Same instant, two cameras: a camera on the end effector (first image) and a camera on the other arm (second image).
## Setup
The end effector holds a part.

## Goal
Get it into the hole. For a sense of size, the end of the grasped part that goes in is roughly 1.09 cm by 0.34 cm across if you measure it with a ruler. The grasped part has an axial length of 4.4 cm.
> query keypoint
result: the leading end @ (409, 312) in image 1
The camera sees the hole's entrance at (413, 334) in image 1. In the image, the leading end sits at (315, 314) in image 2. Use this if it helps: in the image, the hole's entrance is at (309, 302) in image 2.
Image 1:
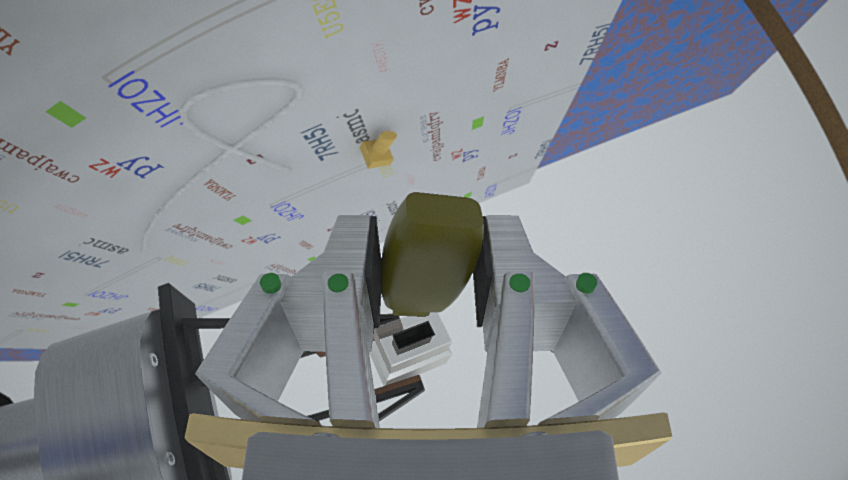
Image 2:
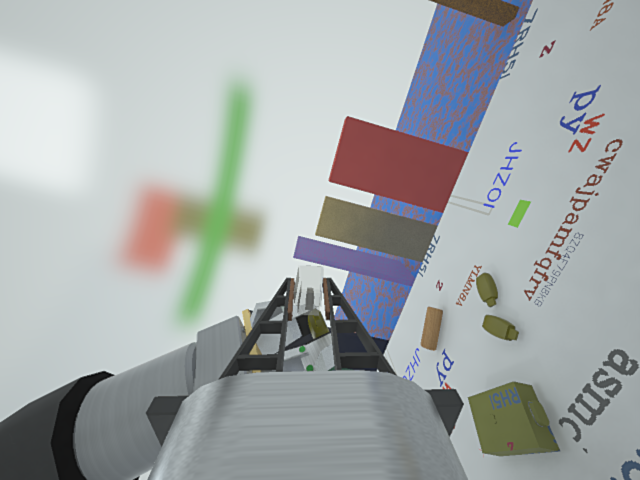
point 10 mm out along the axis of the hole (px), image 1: (417, 323)

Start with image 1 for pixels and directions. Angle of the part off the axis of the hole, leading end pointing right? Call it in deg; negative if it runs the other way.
-1.1
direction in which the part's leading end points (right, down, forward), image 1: [-0.20, 0.64, 0.74]

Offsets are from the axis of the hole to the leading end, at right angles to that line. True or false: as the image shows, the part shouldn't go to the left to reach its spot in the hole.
True

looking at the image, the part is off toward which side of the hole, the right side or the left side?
the left side
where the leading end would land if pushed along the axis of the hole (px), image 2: (315, 304)
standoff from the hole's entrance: 11 mm

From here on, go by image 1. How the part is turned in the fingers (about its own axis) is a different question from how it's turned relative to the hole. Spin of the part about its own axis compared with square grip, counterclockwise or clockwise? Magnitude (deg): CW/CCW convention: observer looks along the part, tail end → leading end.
3.8° counterclockwise

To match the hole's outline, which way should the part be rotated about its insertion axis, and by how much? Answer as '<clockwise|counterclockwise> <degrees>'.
counterclockwise 22.9

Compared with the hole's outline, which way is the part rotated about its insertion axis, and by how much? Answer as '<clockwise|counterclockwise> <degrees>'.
clockwise 22.9

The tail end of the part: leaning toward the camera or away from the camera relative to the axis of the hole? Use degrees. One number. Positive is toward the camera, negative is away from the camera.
-10.3
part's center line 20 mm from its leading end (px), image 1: (423, 272)
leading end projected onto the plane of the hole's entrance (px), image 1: (405, 324)

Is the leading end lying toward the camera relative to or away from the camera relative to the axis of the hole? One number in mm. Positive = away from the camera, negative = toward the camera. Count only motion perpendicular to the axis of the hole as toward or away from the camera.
2

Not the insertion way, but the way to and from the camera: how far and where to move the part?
2 mm closer to the camera
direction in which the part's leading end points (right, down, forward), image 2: [-0.12, -0.73, -0.67]
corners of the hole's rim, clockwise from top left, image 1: (393, 335), (427, 322), (433, 334), (399, 347)
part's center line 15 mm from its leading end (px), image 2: (318, 325)

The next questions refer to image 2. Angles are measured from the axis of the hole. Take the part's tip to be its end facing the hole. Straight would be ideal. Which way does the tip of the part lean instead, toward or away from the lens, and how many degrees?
Toward the lens, 7.0°

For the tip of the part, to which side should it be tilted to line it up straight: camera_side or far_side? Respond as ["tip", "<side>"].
["tip", "far_side"]
